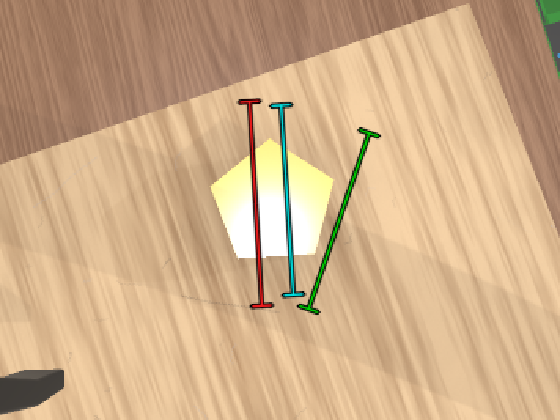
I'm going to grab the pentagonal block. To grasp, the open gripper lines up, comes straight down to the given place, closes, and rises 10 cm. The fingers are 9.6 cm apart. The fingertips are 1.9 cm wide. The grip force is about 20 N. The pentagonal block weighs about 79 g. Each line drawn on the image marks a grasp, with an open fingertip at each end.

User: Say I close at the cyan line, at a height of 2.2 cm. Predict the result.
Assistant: It's held firmly, and lifts cleanly.
